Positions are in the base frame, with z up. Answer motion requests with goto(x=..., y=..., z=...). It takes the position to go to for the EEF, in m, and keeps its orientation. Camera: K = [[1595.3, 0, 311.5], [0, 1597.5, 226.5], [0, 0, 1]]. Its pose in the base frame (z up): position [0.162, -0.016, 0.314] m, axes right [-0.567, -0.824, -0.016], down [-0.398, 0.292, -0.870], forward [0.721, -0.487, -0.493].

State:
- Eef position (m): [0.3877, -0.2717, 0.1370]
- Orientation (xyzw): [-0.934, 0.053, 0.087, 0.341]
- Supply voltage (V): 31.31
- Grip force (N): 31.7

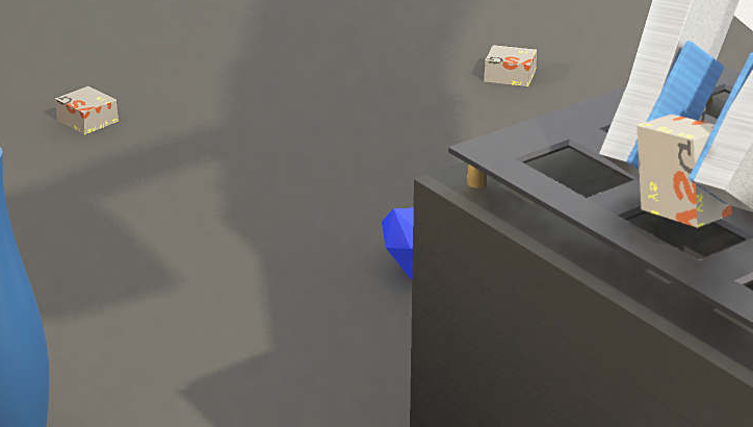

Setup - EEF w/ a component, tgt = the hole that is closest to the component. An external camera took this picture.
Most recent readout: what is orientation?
[-0.934, 0.053, 0.087, 0.341]
